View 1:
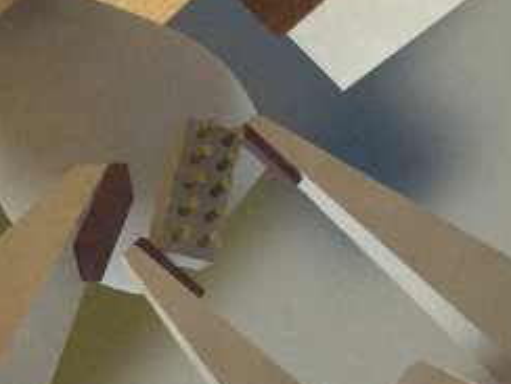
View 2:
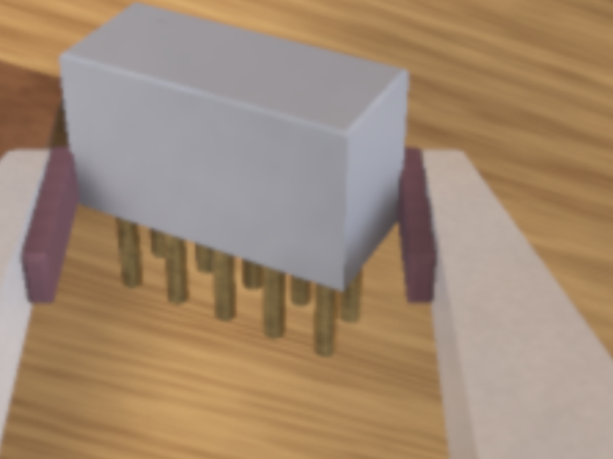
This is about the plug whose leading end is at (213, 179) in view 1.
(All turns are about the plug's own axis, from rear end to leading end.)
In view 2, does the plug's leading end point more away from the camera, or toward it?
Away

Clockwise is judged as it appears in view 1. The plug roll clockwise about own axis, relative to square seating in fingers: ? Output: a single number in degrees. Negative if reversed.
-28

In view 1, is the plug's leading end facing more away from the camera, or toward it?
Toward

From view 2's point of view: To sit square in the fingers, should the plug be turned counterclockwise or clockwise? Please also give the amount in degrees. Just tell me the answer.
Counterclockwise, 28°
